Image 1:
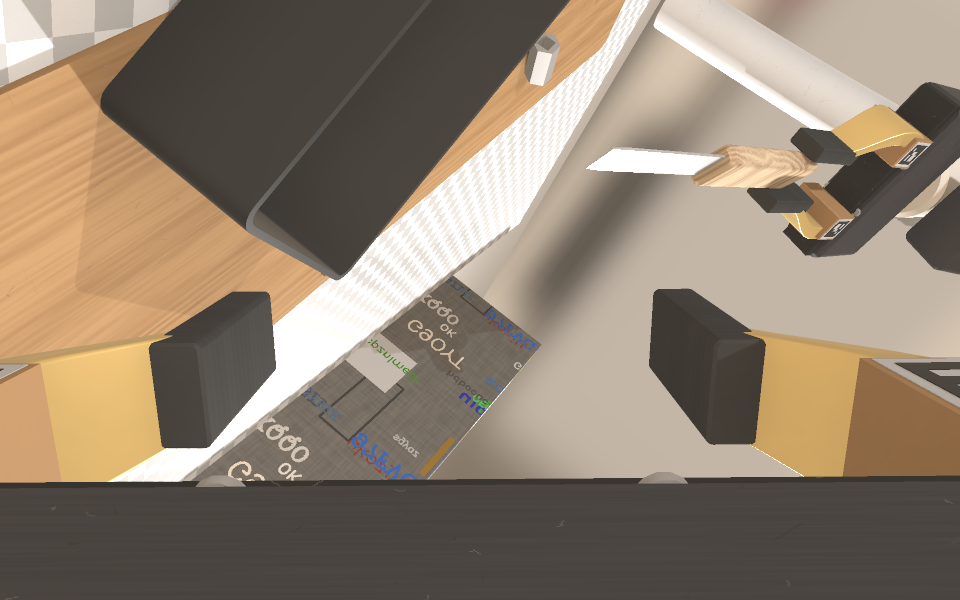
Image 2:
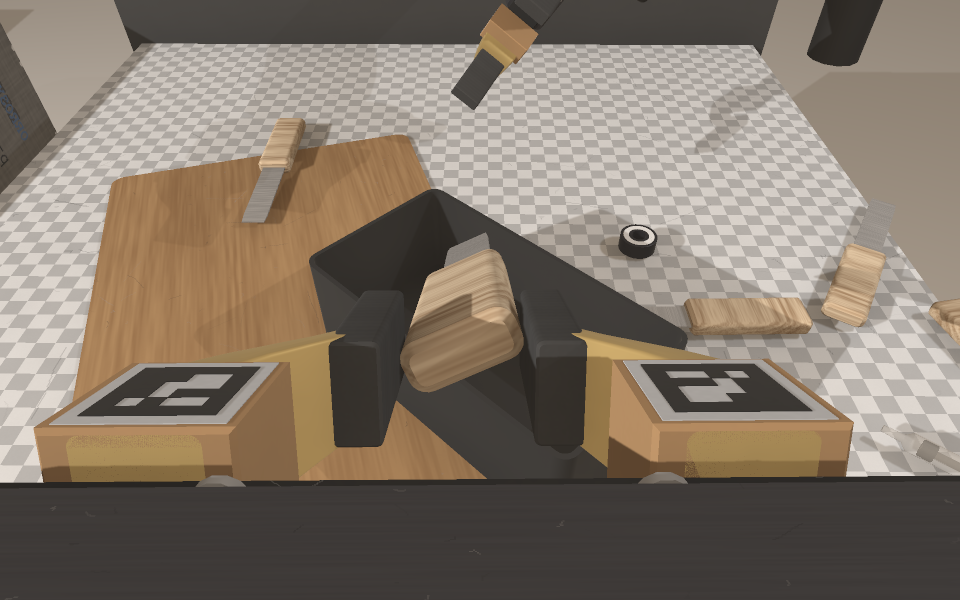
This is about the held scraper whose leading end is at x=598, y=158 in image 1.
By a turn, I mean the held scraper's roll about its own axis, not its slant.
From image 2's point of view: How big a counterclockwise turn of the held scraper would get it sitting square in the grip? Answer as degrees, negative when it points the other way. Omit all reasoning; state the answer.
-23.8

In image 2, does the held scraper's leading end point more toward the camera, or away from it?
away
